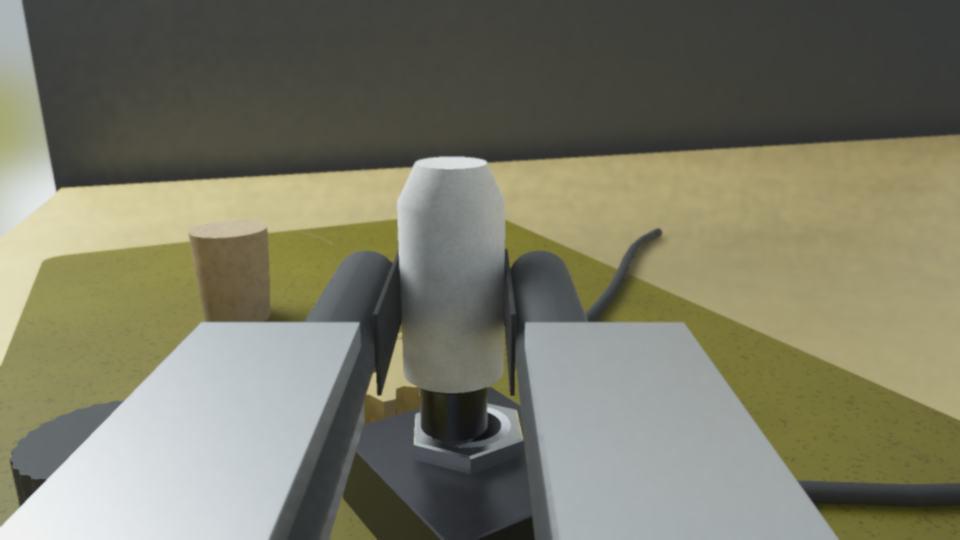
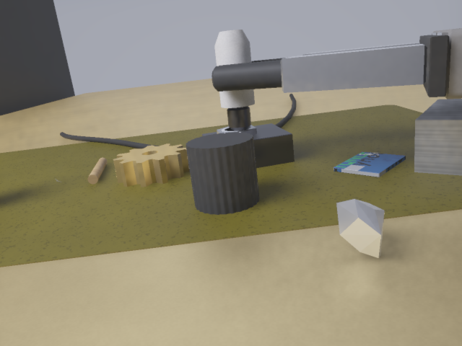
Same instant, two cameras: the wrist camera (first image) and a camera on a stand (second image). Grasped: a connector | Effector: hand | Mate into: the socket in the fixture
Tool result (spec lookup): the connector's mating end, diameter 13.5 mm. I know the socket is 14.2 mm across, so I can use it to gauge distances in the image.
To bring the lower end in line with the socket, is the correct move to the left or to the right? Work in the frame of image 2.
Left
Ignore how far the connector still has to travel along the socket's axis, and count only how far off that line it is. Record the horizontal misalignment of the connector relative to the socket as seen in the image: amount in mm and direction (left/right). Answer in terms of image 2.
2.4 mm right
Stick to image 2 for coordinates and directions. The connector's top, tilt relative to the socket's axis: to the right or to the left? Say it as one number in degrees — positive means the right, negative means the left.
+1
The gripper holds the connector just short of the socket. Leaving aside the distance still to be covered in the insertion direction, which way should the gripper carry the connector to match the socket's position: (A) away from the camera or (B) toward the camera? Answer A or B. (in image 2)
A
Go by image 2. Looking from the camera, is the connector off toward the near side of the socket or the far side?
Near side
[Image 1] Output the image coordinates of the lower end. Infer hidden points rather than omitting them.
[454, 433]
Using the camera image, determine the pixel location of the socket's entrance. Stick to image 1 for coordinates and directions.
[467, 425]
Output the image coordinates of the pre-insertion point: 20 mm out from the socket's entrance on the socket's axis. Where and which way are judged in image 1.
[465, 335]
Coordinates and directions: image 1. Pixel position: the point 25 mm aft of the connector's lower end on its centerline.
[452, 317]
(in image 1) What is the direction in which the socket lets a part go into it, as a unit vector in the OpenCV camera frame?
[0.01, 0.96, 0.29]
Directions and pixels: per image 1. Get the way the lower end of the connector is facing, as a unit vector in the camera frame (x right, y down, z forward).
[0.00, 0.95, 0.30]
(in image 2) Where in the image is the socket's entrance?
[236, 128]
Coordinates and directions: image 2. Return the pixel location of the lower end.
[240, 128]
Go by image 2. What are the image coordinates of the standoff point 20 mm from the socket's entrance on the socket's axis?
[232, 95]
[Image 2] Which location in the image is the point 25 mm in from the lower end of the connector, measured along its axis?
[236, 86]
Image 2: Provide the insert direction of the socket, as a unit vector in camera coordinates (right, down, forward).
[0.12, 0.95, 0.29]
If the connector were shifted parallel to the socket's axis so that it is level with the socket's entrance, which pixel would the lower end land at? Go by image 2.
[240, 129]
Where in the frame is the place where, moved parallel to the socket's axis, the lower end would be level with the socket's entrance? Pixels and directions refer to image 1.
[454, 434]
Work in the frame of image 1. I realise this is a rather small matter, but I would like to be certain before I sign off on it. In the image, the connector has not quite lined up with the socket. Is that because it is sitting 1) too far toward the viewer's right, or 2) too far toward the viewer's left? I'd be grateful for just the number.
2
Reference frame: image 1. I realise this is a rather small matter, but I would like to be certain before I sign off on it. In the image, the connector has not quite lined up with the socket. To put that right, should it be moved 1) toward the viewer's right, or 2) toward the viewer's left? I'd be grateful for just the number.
1
